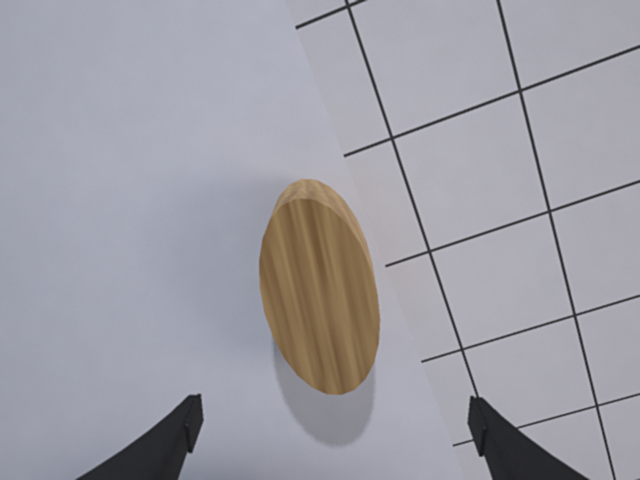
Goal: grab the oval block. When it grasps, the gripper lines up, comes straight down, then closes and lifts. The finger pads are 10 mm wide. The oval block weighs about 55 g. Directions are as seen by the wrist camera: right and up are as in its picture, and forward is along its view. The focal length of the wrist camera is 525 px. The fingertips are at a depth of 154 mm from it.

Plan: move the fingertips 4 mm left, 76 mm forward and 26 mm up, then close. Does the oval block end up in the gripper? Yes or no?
Yes

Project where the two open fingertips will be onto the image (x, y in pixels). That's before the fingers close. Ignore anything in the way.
[231, 293] and [409, 294]

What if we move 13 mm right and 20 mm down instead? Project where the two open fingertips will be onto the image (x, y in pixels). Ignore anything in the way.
[246, 474] and [512, 477]

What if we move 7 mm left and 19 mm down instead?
[180, 470] and [445, 474]

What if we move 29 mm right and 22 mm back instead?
[298, 434] and [610, 438]

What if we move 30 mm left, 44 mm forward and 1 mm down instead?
[148, 373] and [354, 375]
